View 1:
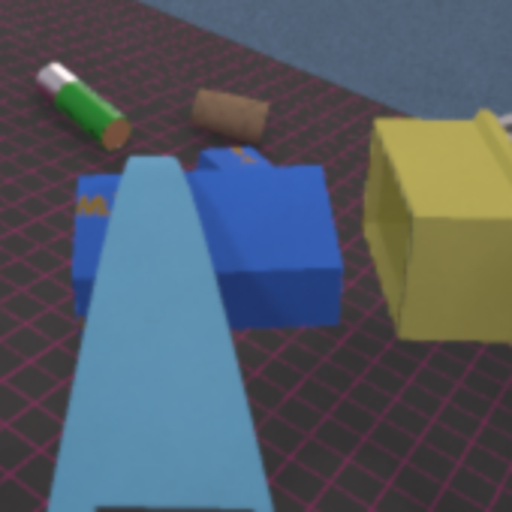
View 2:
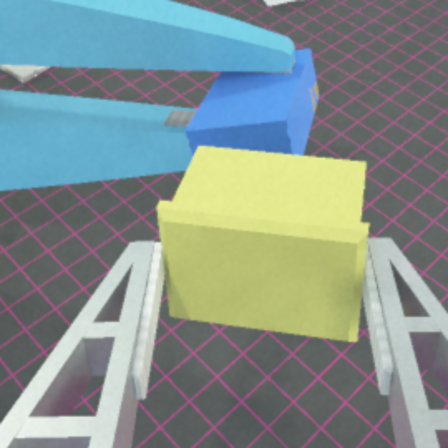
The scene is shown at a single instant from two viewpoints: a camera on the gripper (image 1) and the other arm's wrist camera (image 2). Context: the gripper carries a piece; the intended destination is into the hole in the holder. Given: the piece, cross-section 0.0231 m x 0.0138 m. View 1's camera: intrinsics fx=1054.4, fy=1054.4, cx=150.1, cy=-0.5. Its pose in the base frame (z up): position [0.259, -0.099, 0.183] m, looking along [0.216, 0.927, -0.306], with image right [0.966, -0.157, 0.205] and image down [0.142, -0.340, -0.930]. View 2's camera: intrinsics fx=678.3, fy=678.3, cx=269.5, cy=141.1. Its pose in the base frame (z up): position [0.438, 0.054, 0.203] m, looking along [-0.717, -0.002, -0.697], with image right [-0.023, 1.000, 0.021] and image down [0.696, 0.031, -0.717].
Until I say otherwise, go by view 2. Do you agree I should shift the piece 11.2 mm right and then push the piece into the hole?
No. Tilt the piece's tail end 4° closer to the camera, pivoting on its tip. Roll it 13° counterclockwise, as seen from its tail end. Then make that move, and push it straight in.
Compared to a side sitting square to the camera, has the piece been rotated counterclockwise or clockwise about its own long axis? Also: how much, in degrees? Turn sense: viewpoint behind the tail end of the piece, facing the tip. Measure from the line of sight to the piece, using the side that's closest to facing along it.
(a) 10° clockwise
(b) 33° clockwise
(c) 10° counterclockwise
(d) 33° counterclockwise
b
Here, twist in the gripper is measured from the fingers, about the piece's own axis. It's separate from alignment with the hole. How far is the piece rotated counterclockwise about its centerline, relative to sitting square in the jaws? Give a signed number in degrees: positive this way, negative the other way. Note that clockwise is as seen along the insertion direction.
-11
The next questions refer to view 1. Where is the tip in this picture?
(330, 242)
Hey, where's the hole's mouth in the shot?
(384, 222)
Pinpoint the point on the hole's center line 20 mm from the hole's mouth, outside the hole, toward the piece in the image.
(273, 219)
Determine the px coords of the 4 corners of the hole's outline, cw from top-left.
(375, 144), (407, 223), (395, 308), (365, 221)
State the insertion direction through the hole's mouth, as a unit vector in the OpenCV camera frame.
[1.00, 0.03, 0.01]
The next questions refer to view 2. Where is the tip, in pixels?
(241, 152)
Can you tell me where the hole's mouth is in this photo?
(280, 200)
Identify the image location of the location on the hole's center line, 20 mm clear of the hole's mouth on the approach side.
(294, 147)
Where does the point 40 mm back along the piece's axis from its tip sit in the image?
(272, 80)
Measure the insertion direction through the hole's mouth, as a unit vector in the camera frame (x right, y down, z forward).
[-0.17, 0.54, -0.82]
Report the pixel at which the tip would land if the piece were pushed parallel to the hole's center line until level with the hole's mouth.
(229, 184)
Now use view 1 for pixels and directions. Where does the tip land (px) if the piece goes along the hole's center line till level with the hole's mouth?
(399, 244)
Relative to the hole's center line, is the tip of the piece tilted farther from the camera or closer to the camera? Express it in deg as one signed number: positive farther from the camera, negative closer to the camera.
-3
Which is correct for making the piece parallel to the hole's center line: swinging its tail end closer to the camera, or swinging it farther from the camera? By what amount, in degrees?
Closer, 3°
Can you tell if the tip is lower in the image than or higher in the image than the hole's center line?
Lower
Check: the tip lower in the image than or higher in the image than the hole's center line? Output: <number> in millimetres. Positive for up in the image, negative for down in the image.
-3.6
